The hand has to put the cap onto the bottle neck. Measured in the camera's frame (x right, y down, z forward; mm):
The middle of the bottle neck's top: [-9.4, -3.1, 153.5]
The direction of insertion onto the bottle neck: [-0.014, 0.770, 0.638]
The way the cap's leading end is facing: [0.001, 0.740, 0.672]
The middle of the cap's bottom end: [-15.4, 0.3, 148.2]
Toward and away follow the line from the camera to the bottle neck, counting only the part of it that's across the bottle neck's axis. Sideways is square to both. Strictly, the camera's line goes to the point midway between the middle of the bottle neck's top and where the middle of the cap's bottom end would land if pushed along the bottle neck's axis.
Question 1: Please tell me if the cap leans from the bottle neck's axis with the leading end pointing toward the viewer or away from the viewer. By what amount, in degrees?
Away, 3°
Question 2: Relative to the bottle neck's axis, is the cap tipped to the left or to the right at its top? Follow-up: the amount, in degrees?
Left, 1°
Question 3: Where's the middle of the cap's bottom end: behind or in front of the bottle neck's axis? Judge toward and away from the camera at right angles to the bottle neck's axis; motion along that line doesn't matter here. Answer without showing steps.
In front
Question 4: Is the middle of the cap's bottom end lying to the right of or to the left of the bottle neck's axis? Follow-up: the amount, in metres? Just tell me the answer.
Left, 0.0065 m
